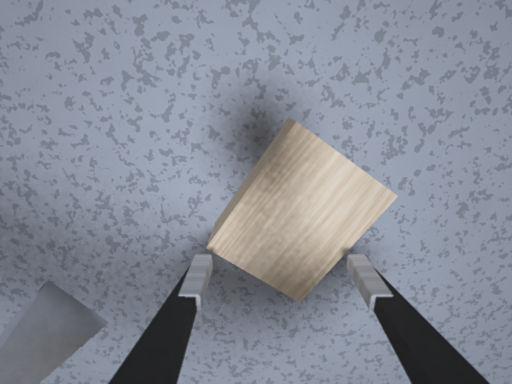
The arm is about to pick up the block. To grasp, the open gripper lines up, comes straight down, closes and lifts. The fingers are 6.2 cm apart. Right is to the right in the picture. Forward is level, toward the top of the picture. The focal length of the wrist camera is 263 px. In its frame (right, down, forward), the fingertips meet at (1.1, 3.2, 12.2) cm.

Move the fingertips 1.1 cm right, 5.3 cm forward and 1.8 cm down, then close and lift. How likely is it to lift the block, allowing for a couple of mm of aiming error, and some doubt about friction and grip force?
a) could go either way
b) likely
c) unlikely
c

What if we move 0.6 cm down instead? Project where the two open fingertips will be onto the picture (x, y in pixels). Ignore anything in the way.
(214, 254) and (342, 254)
